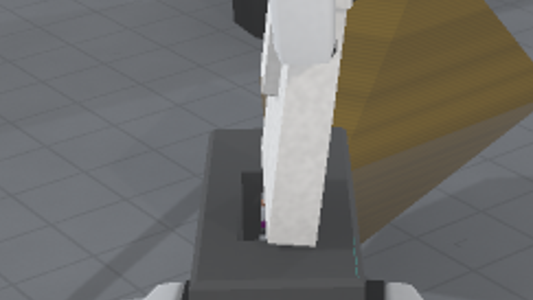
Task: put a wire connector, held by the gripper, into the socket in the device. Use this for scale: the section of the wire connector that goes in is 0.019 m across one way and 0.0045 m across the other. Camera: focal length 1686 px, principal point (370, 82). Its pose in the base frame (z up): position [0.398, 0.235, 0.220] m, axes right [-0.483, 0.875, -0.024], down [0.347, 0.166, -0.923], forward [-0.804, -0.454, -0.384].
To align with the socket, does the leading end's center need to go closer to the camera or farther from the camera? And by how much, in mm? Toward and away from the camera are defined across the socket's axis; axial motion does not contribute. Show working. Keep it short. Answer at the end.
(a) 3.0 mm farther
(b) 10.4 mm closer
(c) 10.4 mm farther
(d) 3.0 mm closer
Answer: Leading end at (286, 197), socket at (264, 204)
Gap along the axis ≈ 1.8 mm
Pushed straight in, it lands at (287, 214)
Its miss has a component of 10.7 px closer to the camera
Scale that way ≈ 3.56 px/mm
Offset = 10.7 / 3.56 = 3.0 mm
Final answer: a
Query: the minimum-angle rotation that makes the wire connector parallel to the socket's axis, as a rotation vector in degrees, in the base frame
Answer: [11, -4, 1]
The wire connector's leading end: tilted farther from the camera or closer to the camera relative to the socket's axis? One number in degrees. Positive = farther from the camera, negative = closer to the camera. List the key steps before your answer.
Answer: If it were straight, the wire connector would be seen about 70° from end-on
It's seen about 61° from end-on
Its rear end leans 70 - 61 = 9° closer to the camera, so its leading end points farther from the camera
Final answer: +9
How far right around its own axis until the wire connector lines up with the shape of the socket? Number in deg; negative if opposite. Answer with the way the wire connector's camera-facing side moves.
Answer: -3
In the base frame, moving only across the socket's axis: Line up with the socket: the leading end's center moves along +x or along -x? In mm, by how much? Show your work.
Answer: Move right ≈ -2.2 mm, along [-0.53, 0.84, -0.03]
Move farther from the camera ≈ 3.0 mm, along [-0.84, -0.53, -0.11]
x: -2.2 × -0.53 + 3.0 × -0.84 = -1.4 mm
Final answer: -x, 1.4 mm
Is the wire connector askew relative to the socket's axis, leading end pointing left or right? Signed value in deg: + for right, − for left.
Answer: -7
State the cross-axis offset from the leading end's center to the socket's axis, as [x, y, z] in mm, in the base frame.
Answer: [-1.3, -3.5, -0.3]
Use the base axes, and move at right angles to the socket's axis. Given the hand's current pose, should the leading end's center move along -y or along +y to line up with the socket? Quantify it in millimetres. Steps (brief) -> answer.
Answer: Move right ≈ -2.2 mm, along [-0.53, 0.84, -0.03]
Move farther from the camera ≈ 3.0 mm, along [-0.84, -0.53, -0.11]
y: -2.2 × 0.84 + 3.0 × -0.53 = -3.4 mm
Final answer: -y, 3.4 mm
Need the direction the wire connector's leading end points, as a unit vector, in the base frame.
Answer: [0.04, -0.15, -0.99]
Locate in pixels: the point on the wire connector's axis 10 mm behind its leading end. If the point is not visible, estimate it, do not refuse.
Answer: (298, 105)
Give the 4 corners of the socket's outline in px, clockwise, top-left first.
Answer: (241, 172), (288, 171), (289, 239), (236, 240)
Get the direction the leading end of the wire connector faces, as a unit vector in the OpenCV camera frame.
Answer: [-0.13, 0.90, 0.42]
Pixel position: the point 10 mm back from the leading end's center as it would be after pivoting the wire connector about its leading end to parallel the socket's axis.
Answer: (285, 99)
